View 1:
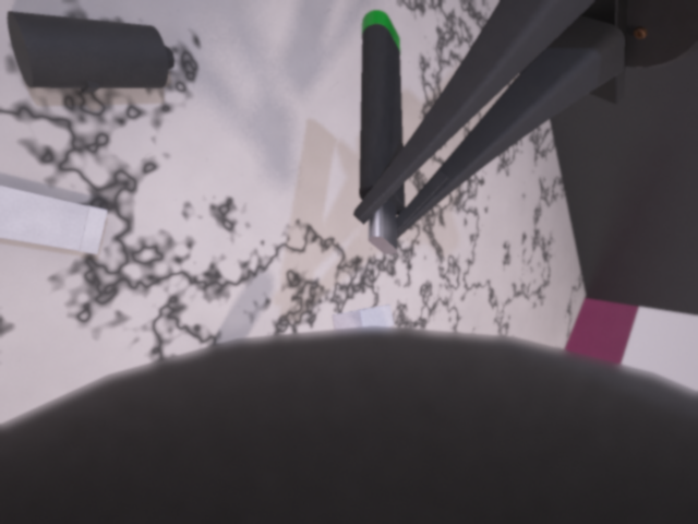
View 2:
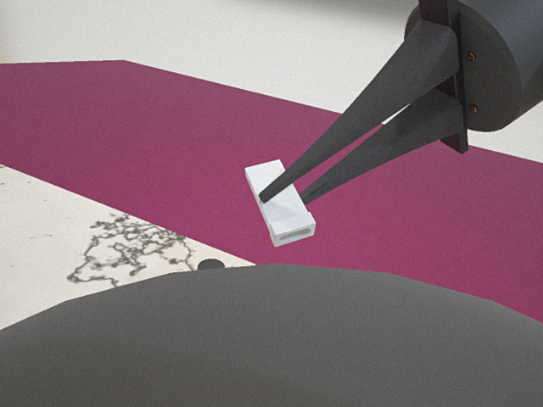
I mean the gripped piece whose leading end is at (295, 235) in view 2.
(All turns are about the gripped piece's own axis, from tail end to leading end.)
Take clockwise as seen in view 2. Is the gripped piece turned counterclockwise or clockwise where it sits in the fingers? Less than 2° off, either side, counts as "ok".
clockwise
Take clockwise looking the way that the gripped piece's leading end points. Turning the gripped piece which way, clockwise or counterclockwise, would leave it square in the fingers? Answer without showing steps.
clockwise
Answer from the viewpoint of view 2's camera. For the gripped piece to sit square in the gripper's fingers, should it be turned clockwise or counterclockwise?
counterclockwise
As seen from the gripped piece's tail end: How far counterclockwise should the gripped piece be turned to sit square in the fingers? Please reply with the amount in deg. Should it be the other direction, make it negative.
-27
